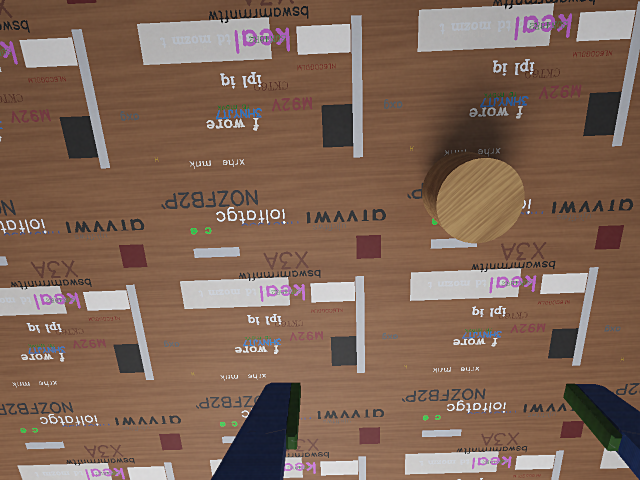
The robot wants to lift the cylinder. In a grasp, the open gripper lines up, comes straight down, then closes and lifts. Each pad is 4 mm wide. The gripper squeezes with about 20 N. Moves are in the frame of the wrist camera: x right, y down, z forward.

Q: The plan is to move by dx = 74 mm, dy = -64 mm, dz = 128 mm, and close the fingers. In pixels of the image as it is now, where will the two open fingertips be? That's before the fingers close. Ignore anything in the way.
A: (440, 193) and (556, 193)

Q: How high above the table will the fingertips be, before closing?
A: 14 mm

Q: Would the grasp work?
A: No.
